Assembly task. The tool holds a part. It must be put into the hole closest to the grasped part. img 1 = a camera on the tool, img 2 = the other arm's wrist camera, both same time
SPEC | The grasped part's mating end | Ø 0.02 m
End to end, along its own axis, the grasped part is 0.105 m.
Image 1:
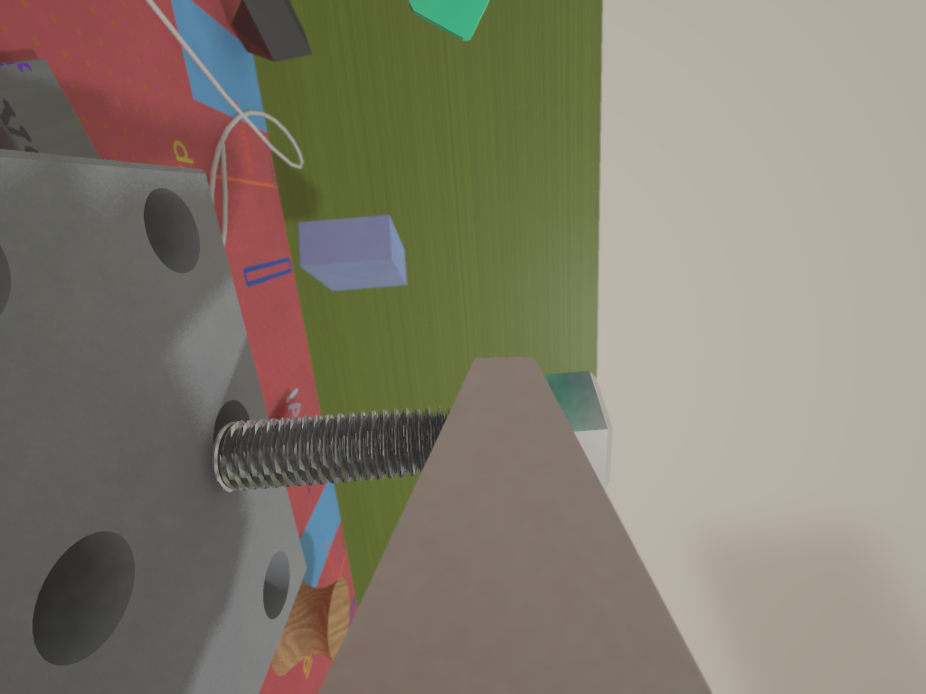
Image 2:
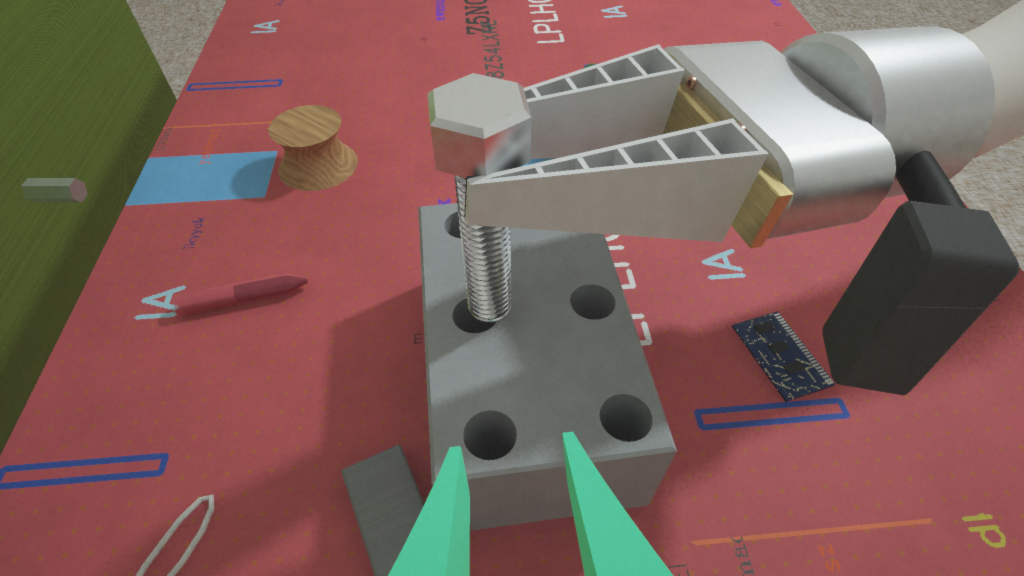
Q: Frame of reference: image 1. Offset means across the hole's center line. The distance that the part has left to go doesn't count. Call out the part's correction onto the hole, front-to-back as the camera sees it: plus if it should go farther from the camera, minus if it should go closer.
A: +4.5 mm

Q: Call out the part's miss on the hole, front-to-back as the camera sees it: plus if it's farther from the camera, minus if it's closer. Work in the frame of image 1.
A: -4.5 mm

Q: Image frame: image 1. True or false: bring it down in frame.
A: False

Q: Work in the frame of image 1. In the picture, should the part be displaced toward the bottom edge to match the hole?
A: No

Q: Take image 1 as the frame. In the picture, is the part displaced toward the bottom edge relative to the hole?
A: Yes
